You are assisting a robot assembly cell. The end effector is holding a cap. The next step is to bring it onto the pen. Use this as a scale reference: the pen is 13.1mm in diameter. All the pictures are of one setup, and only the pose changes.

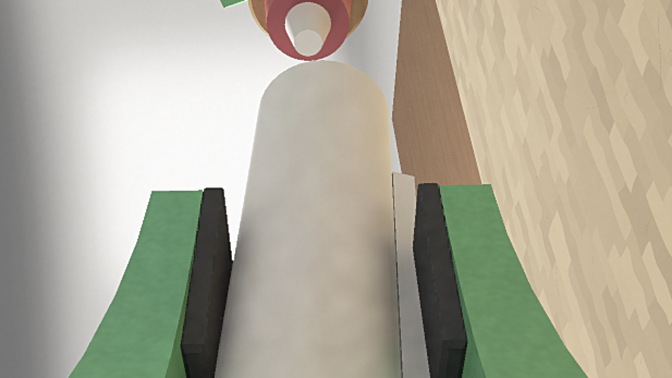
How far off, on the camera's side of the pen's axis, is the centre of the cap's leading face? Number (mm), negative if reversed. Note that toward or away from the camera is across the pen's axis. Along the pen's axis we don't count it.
-0.1
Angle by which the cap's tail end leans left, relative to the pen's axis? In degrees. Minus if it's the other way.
2.6
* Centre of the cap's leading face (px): (323,117)
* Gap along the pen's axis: 18.3 mm

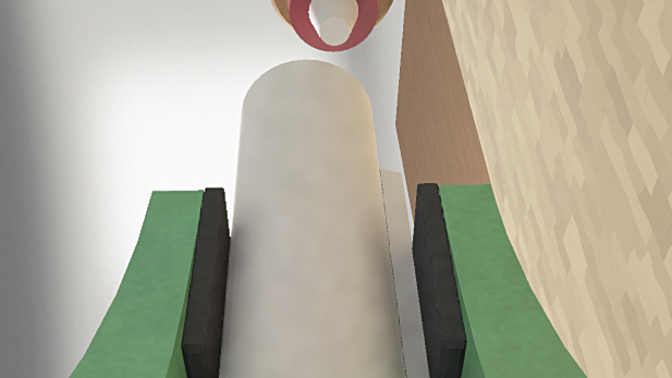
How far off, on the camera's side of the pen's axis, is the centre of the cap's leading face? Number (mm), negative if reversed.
-5.2
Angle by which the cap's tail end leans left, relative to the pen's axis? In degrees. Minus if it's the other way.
-0.8
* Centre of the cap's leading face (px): (306,116)
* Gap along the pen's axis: 11.5 mm

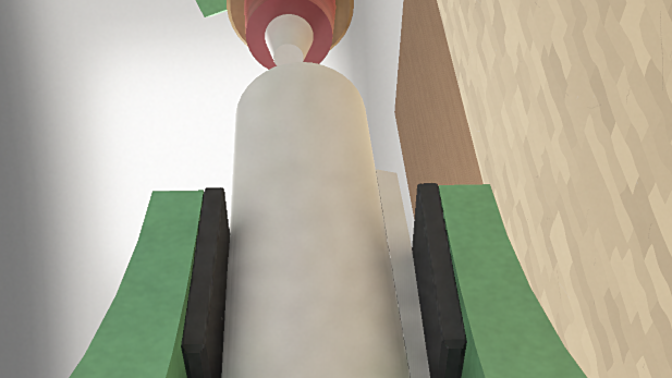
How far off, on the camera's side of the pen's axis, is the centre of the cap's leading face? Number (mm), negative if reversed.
-1.6
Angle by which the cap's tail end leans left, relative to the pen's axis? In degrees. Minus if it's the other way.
-2.1
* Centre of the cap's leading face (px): (300,119)
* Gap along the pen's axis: 12.0 mm

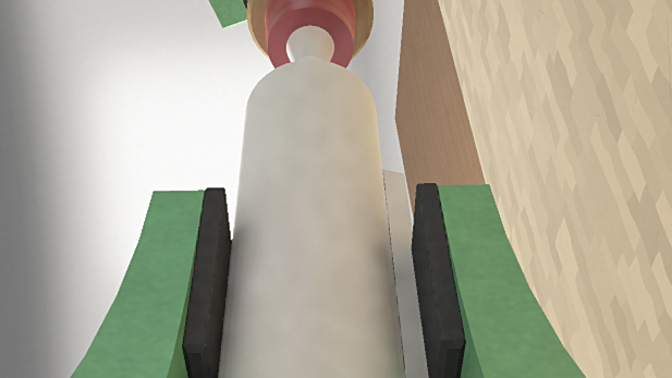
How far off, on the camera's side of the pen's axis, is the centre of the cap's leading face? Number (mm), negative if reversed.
0.0
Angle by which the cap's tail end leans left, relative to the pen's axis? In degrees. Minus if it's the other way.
0.0
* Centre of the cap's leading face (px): (310,117)
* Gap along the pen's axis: 11.4 mm

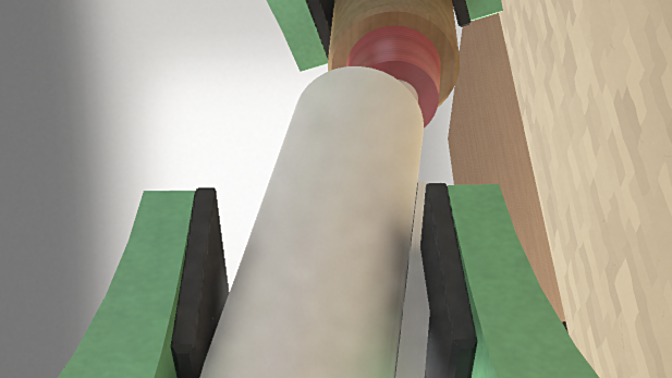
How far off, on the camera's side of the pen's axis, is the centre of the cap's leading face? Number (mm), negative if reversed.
2.1
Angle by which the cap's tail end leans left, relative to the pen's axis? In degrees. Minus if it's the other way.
5.3
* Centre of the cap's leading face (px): (358,124)
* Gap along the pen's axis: 3.5 mm
